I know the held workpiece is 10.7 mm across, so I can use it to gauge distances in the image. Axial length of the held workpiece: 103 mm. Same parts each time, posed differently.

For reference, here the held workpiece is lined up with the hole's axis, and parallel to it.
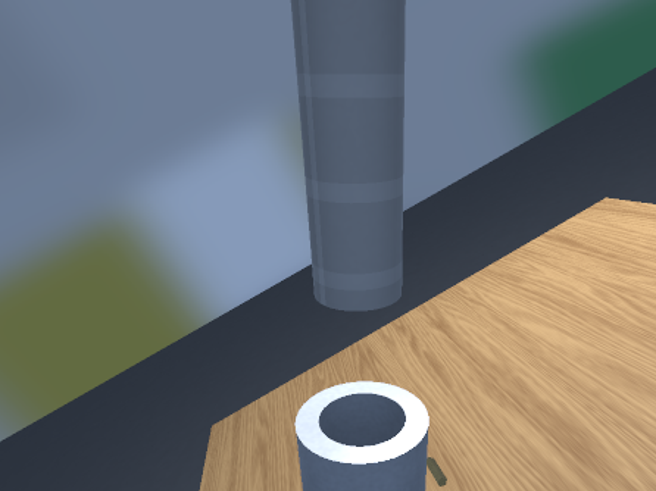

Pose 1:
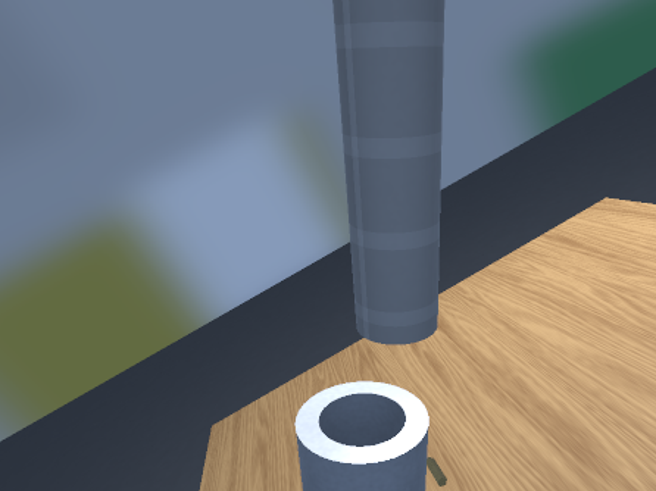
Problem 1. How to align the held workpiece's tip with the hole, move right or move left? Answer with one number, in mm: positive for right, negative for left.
-4.9
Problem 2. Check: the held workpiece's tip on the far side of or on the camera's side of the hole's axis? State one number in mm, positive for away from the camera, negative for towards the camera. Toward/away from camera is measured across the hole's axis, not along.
1.8
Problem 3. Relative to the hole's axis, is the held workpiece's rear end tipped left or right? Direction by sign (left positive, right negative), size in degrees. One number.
2
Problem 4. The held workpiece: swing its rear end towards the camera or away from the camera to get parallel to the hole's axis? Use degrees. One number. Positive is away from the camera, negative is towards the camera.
1
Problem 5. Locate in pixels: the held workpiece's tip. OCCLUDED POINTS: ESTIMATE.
(397,324)
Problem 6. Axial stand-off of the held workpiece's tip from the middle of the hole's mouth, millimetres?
13.9 mm

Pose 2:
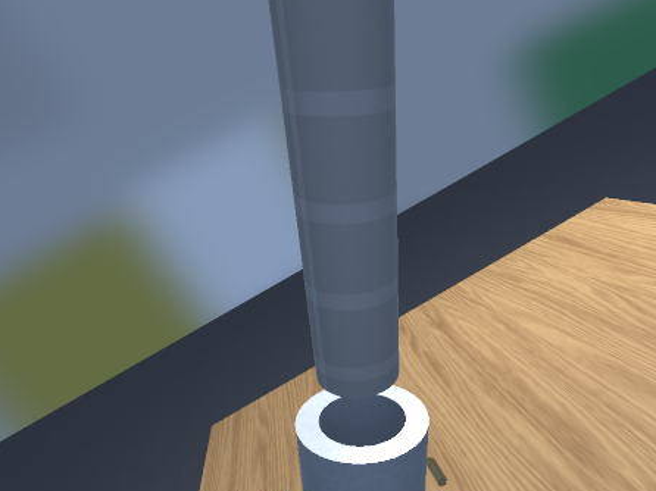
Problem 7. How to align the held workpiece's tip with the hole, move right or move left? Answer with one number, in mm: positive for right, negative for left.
0.4
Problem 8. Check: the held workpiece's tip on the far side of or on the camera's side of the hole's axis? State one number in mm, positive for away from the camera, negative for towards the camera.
-1.9
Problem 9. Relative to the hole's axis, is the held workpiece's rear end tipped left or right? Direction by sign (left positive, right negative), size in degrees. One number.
2
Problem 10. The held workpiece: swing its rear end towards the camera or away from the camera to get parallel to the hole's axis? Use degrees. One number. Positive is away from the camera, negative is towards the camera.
4
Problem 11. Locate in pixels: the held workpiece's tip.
(358,371)
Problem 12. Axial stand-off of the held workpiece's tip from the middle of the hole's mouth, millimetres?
8.9 mm

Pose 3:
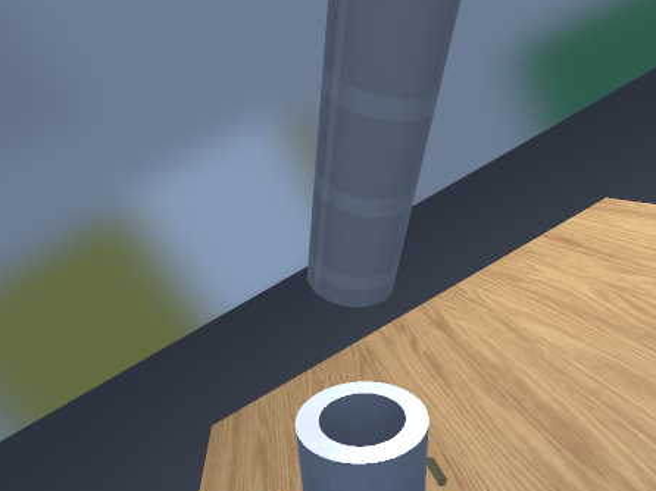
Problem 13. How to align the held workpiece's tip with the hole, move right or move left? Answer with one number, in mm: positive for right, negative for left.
0.9
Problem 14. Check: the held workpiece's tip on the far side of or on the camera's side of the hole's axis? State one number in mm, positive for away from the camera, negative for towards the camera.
1.3
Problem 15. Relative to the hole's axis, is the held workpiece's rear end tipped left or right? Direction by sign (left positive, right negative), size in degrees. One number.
-9
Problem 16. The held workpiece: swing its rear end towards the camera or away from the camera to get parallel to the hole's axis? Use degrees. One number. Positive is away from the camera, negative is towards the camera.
17
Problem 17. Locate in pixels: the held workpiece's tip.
(350,278)
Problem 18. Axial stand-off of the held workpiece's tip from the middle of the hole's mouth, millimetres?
20.7 mm

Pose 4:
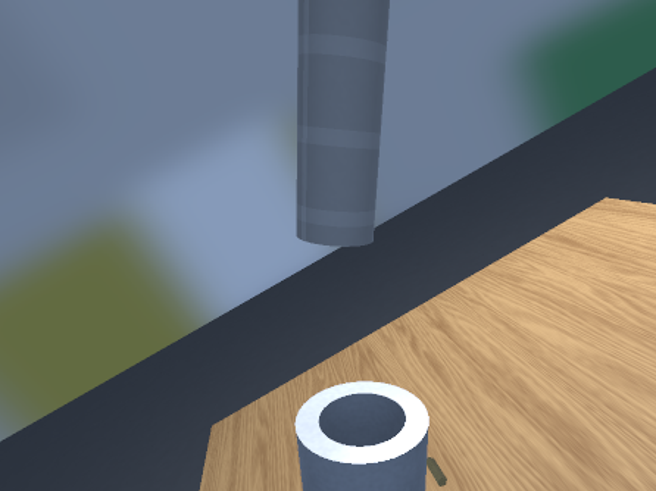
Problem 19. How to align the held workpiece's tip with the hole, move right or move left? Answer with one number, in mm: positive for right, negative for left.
2.7
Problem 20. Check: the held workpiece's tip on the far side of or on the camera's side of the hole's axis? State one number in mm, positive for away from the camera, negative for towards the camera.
12.1
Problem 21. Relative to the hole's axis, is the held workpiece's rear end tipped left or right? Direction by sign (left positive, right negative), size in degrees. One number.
-5
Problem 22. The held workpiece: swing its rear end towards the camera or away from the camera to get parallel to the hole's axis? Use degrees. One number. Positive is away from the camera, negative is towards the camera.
-5
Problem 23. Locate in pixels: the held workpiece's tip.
(335,237)
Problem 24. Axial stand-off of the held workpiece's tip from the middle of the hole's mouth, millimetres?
22.6 mm

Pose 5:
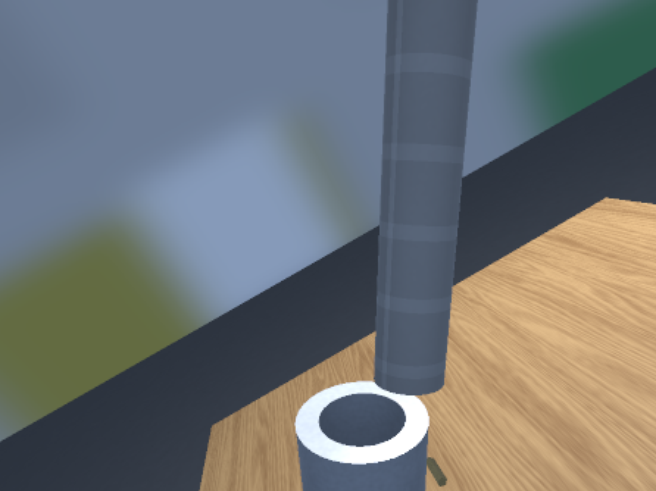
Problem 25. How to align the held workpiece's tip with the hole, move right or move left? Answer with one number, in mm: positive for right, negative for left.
-6.9
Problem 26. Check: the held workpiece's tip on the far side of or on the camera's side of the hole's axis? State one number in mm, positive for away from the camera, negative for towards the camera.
6.8
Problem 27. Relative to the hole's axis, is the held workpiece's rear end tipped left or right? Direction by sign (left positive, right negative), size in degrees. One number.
-3
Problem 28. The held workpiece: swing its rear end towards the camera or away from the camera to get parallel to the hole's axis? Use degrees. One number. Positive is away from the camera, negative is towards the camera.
-10
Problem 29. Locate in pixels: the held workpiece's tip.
(408,380)
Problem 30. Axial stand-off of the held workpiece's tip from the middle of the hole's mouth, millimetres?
1.9 mm

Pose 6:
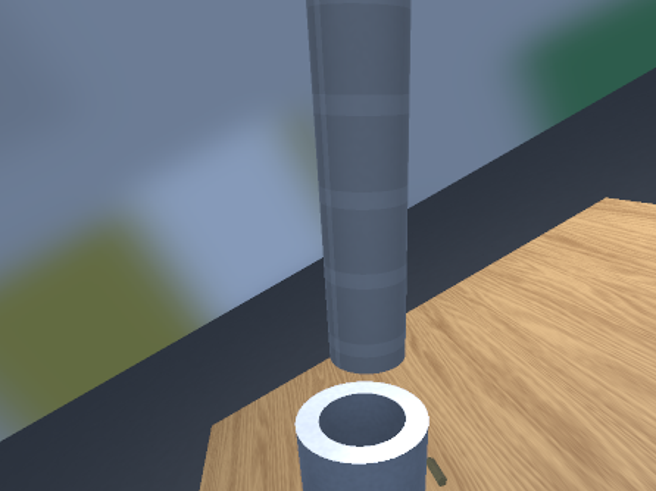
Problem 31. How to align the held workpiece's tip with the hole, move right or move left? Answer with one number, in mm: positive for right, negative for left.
-1.0
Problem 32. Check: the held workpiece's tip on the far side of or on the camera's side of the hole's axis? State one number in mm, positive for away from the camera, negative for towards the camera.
4.6
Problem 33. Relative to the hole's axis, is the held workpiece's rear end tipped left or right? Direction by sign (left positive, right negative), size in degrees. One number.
0
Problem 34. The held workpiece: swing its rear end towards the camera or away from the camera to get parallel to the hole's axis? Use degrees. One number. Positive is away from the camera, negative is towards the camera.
0
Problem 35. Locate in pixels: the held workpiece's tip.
(367,354)
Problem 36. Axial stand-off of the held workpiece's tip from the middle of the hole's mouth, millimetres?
7.7 mm
